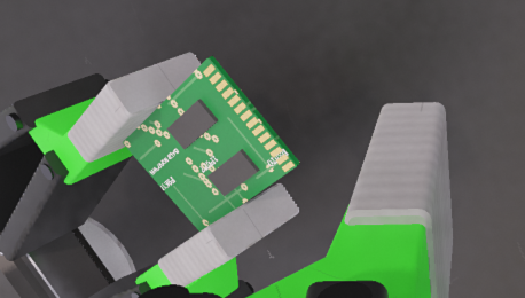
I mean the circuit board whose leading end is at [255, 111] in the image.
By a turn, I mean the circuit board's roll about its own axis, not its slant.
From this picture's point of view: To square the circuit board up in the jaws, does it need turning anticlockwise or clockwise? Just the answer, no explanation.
Clockwise

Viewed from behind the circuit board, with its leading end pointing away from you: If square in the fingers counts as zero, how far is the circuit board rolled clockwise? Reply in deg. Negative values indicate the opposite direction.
7

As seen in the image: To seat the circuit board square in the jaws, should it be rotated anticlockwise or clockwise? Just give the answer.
Clockwise

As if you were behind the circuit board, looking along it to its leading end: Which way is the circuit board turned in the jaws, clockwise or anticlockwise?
Clockwise
